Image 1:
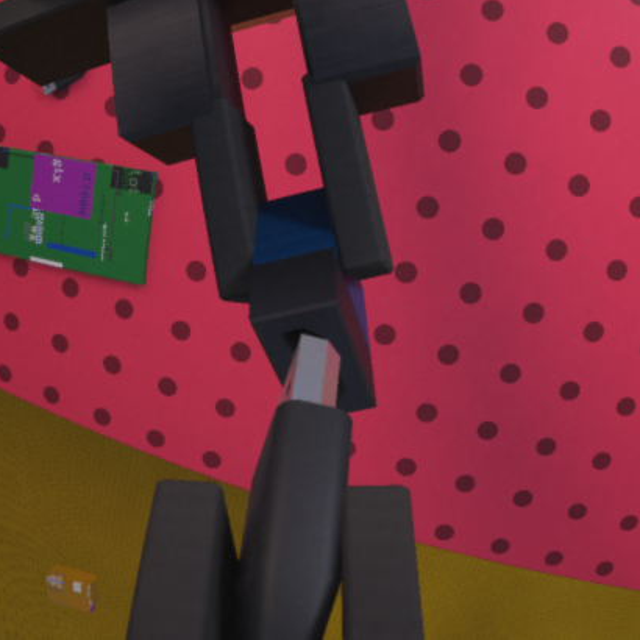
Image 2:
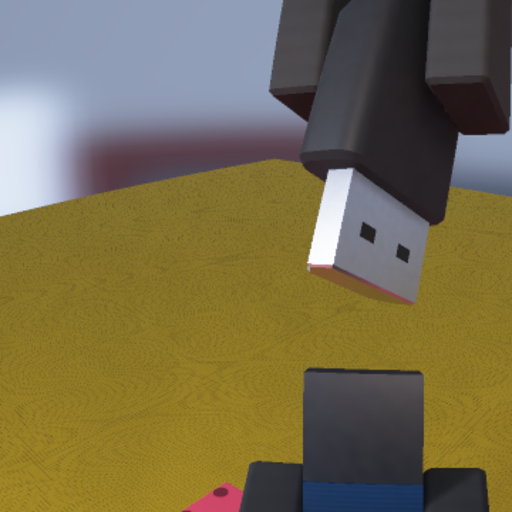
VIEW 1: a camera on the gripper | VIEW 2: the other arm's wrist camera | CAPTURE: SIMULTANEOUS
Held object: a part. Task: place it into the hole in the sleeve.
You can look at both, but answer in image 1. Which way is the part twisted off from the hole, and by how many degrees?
Clockwise, 30°

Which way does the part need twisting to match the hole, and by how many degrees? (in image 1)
Counterclockwise, 30°

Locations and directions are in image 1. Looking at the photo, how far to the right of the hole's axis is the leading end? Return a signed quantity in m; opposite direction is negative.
-0.001

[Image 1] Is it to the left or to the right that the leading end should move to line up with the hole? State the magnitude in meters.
0.001 m right

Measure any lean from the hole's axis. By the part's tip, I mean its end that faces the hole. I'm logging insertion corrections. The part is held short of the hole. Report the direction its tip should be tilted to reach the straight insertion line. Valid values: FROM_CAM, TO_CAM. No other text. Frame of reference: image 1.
FROM_CAM

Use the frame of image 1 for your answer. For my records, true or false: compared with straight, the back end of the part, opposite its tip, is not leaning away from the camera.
False

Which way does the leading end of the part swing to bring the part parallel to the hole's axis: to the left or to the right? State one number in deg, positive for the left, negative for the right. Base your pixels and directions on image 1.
7

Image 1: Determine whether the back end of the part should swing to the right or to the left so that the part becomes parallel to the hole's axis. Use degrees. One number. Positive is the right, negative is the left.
7

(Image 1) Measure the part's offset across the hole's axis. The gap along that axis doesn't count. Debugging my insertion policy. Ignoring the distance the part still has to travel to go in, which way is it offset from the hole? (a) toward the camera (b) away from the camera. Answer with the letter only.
a

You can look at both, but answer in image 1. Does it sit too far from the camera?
No.

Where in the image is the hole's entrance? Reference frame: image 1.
(316, 368)

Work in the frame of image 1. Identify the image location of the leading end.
(308, 377)

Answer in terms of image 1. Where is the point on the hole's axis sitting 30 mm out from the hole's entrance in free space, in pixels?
(328, 599)

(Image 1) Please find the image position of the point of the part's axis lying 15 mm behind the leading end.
(292, 502)

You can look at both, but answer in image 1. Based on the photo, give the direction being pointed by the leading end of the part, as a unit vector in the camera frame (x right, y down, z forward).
[0.03, -0.64, 0.77]

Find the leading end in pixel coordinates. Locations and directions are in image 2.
(357, 287)

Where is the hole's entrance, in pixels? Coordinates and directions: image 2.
(371, 370)

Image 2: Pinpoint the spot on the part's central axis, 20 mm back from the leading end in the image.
(397, 96)

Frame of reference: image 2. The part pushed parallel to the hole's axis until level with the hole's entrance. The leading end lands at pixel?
(355, 369)

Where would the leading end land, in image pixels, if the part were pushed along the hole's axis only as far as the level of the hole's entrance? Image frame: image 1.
(307, 327)

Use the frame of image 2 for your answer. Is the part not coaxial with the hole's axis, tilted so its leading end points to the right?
No

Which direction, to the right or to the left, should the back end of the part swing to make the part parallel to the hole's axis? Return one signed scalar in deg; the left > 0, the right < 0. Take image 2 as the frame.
9
